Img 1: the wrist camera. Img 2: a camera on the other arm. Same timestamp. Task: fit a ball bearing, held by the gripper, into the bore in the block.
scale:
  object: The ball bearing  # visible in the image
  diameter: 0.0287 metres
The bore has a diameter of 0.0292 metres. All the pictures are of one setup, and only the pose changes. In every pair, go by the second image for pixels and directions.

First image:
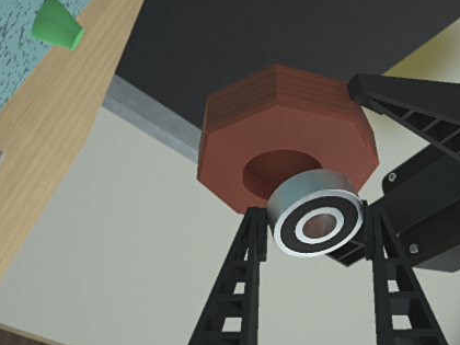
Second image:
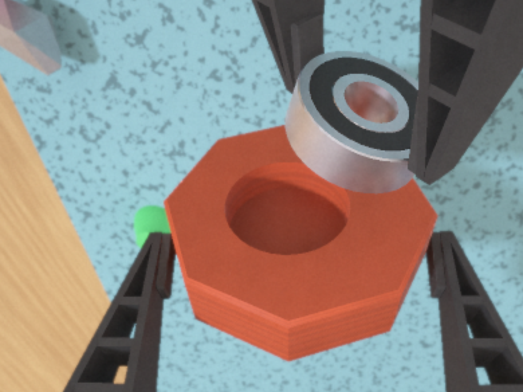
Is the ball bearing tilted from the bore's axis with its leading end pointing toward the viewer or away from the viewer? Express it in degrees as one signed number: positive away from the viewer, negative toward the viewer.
+3
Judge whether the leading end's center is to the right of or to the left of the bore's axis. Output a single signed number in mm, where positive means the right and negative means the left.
+13.5
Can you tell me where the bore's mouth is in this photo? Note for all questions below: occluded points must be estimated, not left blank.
[287, 205]

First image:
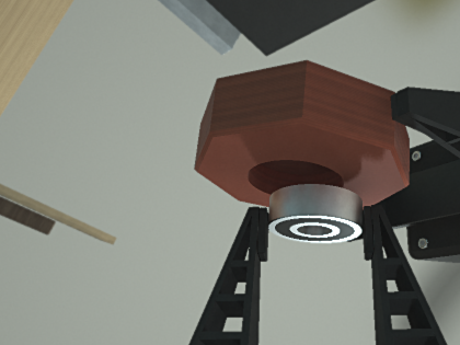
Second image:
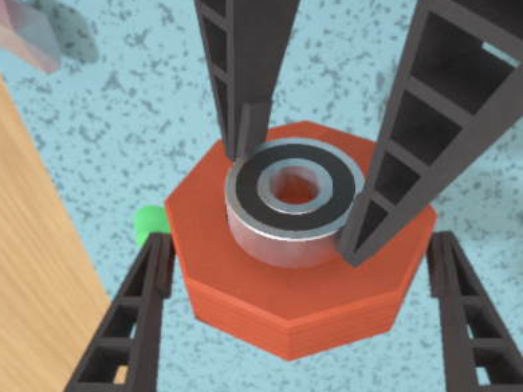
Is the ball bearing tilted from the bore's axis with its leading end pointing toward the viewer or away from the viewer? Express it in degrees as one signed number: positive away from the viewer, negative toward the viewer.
+1
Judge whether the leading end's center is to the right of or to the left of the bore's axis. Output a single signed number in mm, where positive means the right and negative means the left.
+1.6
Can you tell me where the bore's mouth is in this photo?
[287, 205]

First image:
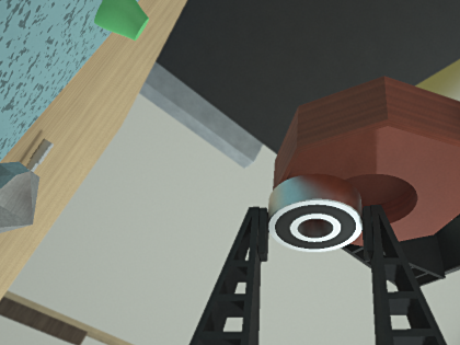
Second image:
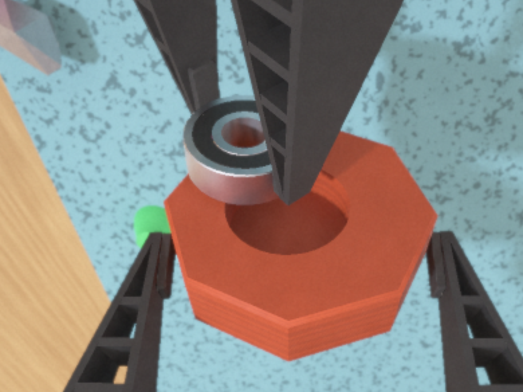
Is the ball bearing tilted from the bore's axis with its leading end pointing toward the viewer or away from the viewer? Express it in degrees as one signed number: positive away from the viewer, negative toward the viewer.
0
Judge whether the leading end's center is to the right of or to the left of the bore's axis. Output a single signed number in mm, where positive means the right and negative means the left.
-9.3
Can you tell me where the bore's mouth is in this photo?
[287, 205]

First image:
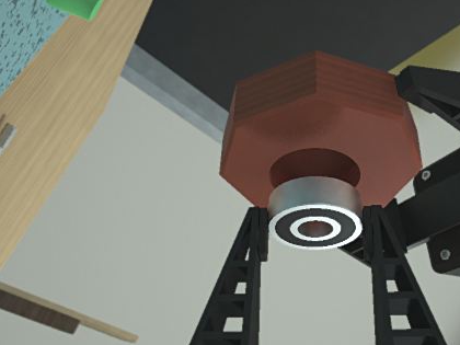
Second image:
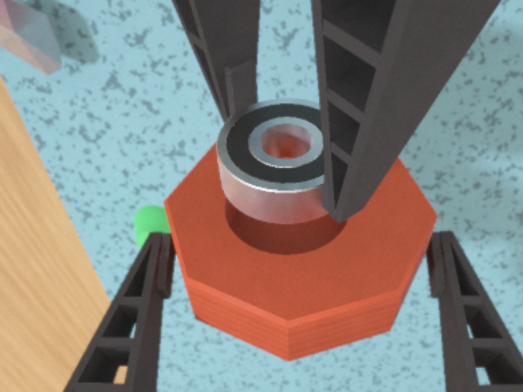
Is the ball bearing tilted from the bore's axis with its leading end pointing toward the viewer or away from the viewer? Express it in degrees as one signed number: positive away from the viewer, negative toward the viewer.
0
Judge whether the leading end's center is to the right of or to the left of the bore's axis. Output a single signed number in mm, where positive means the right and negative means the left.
0.0
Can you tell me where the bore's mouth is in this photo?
[287, 205]

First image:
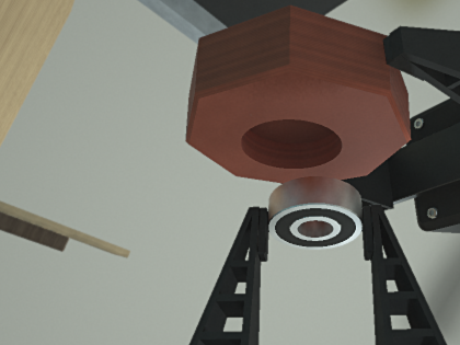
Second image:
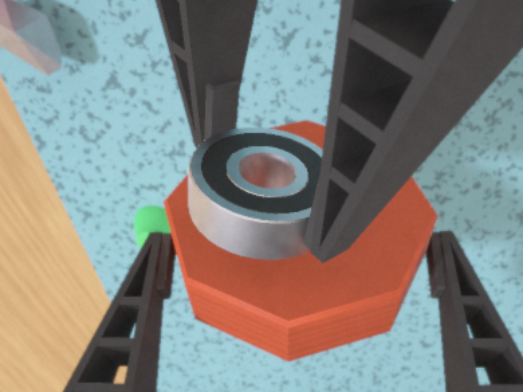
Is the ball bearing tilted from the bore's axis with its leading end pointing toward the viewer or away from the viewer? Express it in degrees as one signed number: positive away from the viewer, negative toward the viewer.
-7
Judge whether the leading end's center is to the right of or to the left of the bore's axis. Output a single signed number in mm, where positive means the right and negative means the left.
-5.4
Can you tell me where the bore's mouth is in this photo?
[287, 205]

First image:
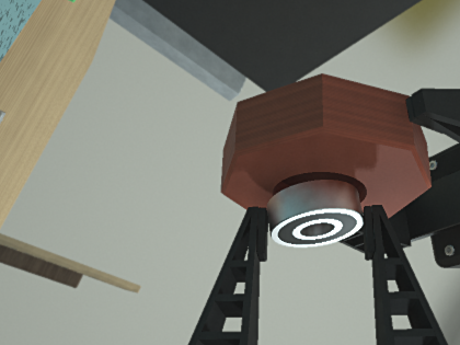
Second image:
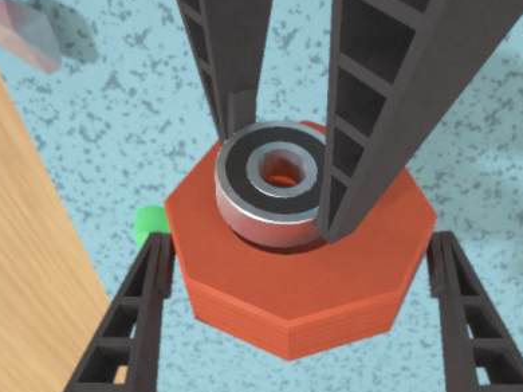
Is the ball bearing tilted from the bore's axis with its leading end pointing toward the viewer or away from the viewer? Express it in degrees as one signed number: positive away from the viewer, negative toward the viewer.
+7
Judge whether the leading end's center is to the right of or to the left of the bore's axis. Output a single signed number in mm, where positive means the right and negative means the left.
-1.9
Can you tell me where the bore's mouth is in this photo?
[287, 205]
